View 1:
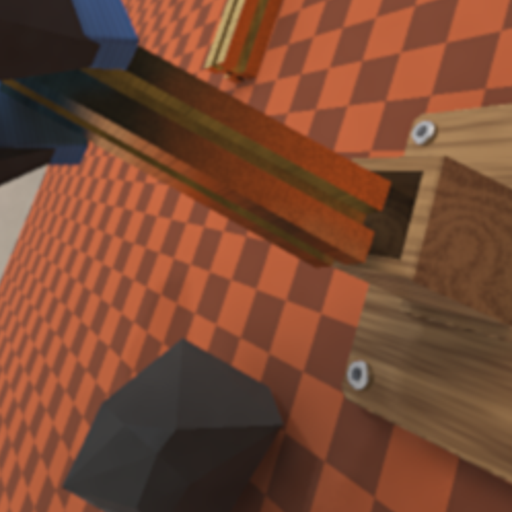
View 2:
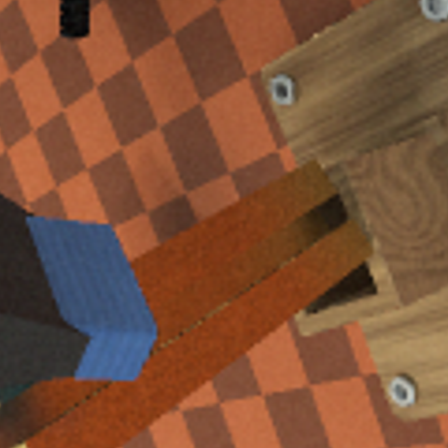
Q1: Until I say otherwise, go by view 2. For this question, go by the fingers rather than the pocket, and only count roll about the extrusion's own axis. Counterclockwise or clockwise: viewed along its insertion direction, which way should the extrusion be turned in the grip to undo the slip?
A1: It should be turned counterclockwise in the grip.
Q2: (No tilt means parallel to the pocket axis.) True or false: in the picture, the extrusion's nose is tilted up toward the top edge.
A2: True
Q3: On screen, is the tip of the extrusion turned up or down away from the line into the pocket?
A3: up
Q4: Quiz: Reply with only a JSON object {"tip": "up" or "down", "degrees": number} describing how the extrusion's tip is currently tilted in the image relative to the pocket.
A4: {"tip": "up", "degrees": 7}
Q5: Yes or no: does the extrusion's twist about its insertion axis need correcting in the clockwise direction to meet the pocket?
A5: Yes
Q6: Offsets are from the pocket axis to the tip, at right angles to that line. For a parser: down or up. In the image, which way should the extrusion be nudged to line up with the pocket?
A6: down
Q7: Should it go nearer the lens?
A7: No
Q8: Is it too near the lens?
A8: Yes
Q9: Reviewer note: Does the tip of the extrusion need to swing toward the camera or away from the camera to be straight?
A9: The tip needs to swing 12° toward the camera.
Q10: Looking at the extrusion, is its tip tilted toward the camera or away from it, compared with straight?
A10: away
